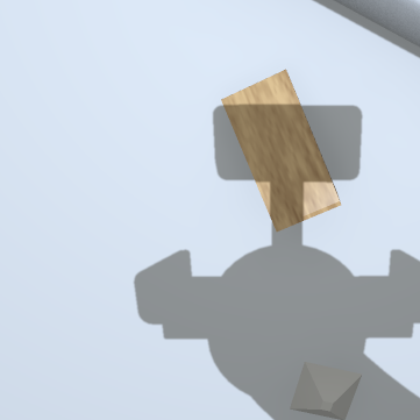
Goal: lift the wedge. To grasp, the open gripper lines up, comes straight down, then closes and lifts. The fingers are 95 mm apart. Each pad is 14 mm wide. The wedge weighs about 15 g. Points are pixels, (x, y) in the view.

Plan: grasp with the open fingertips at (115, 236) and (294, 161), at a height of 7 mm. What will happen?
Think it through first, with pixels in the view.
Way in: a finger hits the wedge at (305, 173).
Answer: A finger hits the wedge on the way in.
